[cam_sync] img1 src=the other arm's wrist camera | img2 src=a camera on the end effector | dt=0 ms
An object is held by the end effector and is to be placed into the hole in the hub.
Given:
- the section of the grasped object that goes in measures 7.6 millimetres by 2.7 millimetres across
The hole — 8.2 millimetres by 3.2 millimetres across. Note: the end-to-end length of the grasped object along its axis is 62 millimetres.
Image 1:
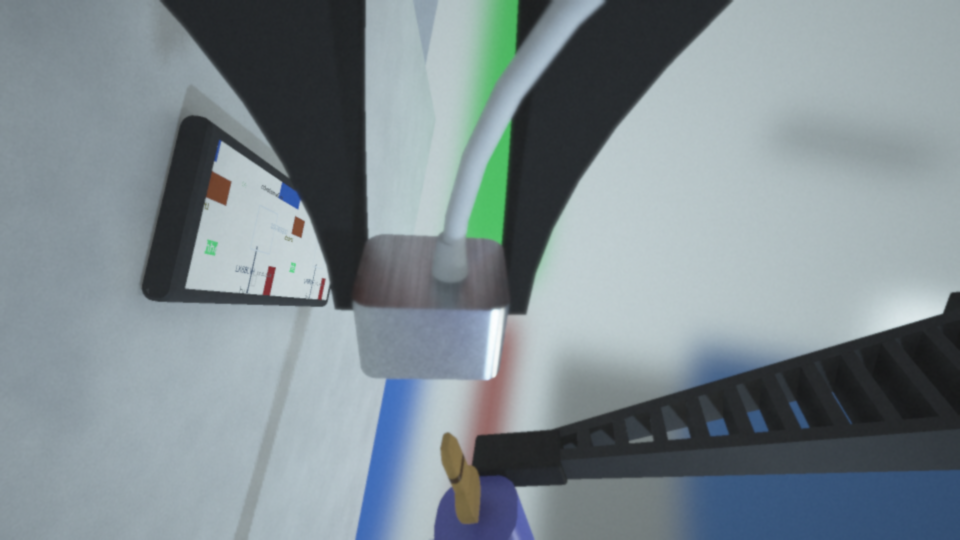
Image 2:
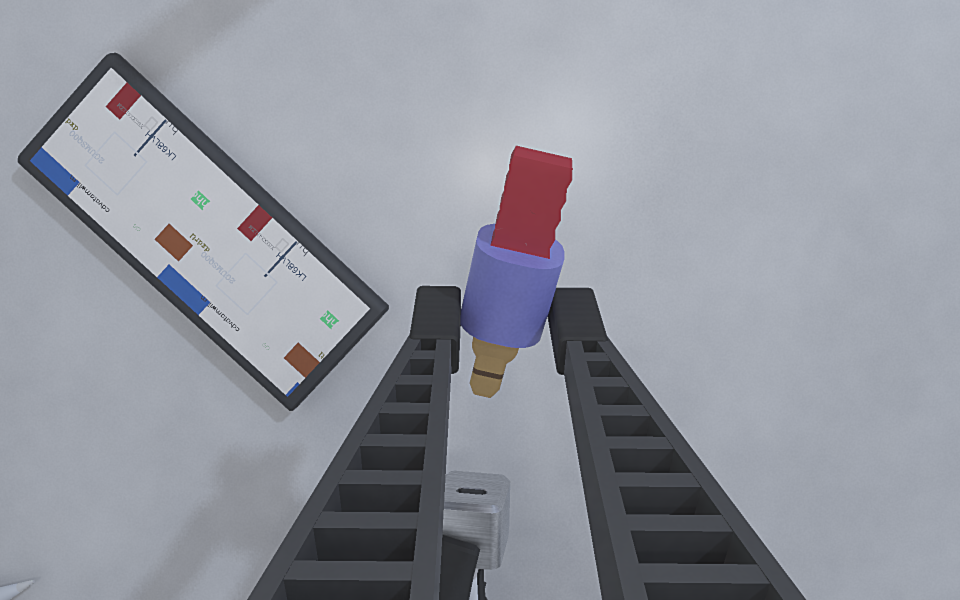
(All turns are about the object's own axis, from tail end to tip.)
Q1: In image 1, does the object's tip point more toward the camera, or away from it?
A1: toward

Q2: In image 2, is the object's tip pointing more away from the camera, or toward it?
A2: away

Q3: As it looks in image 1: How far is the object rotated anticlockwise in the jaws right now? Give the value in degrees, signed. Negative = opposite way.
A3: 6

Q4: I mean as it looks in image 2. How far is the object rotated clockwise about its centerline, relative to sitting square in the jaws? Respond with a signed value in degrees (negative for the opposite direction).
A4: 6
